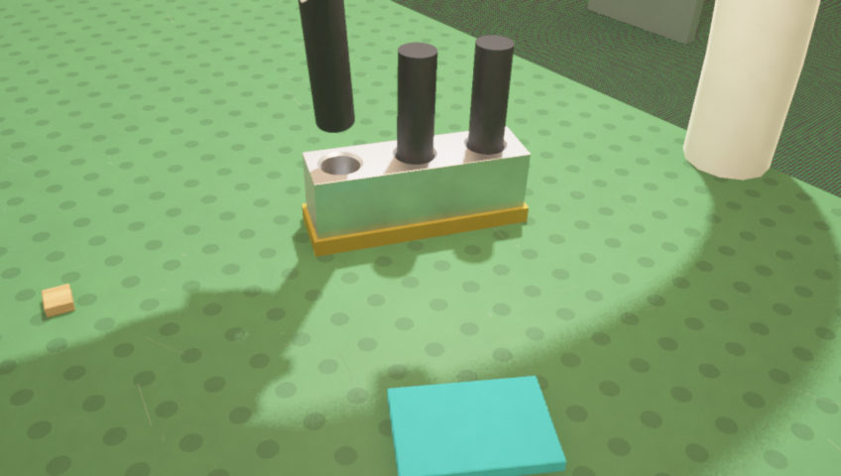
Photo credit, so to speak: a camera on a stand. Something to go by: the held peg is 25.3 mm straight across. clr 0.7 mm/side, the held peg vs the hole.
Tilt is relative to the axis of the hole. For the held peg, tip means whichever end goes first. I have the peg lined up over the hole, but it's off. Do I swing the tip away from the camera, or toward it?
Toward the camera.
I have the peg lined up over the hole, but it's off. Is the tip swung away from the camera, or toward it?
Away from the camera.
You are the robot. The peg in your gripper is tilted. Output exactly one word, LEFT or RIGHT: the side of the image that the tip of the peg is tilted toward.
RIGHT
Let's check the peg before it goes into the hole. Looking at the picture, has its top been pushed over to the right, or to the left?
Left
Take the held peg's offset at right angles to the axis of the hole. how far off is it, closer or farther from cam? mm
closer, 2 mm
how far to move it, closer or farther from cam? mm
farther, 2 mm
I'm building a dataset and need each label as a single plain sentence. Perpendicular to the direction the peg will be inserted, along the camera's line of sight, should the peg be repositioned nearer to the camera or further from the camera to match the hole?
It should be repositioned further from the camera.
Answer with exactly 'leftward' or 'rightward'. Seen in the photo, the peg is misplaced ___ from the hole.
leftward
